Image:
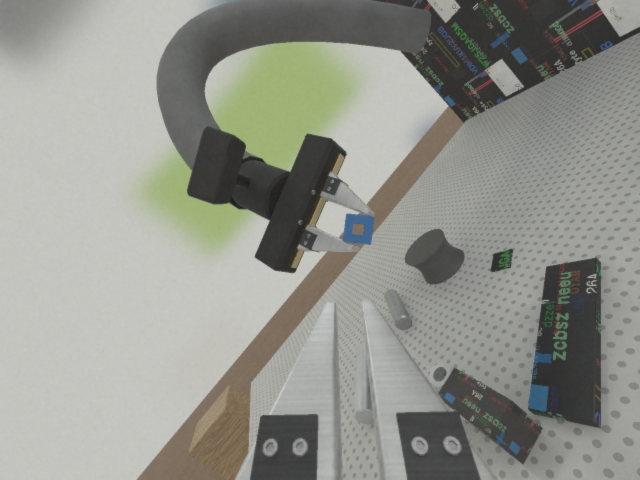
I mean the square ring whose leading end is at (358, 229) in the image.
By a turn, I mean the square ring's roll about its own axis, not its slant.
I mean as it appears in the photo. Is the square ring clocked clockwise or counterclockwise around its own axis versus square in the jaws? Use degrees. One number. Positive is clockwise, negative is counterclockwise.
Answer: -16
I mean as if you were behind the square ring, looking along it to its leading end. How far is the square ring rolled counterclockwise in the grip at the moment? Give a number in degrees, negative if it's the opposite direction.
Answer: -16
